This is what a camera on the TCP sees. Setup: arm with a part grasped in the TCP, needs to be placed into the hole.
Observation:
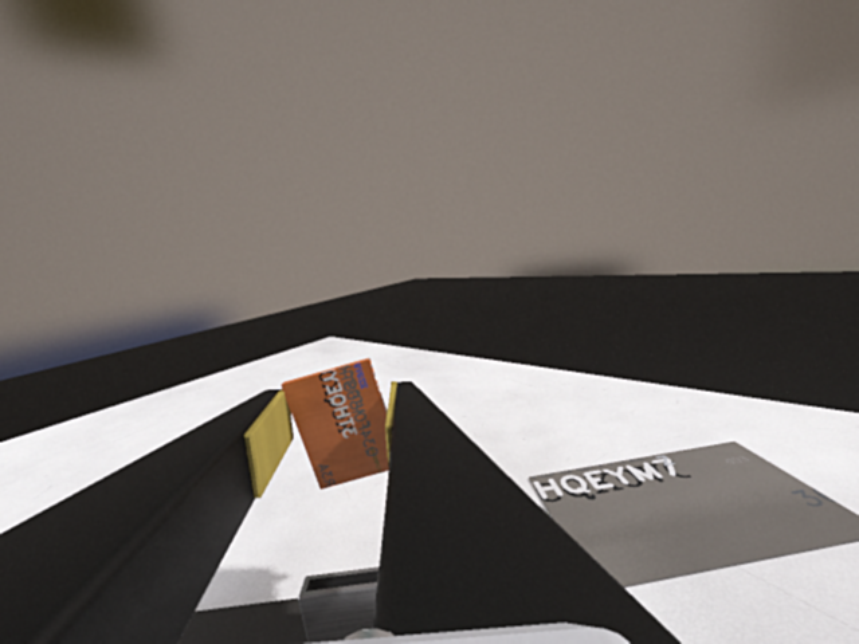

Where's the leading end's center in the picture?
(362, 476)
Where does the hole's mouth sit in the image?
(358, 578)
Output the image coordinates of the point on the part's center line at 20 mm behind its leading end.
(340, 411)
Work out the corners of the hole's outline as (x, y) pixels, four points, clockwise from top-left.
(309, 579), (408, 566), (408, 578), (305, 591)
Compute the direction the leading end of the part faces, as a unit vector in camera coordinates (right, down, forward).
[0.27, 0.94, 0.21]
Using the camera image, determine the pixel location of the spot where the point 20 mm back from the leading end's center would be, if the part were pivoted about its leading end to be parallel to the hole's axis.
(350, 409)
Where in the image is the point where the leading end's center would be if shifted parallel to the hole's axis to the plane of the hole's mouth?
(373, 534)
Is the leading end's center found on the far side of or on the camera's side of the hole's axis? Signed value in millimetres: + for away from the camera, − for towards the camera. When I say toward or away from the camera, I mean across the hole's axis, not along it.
14.3
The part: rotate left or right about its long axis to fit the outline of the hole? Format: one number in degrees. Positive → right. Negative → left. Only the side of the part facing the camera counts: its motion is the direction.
-1
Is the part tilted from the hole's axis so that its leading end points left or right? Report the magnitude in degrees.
8° right
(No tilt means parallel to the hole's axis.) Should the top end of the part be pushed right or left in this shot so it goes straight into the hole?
Right.
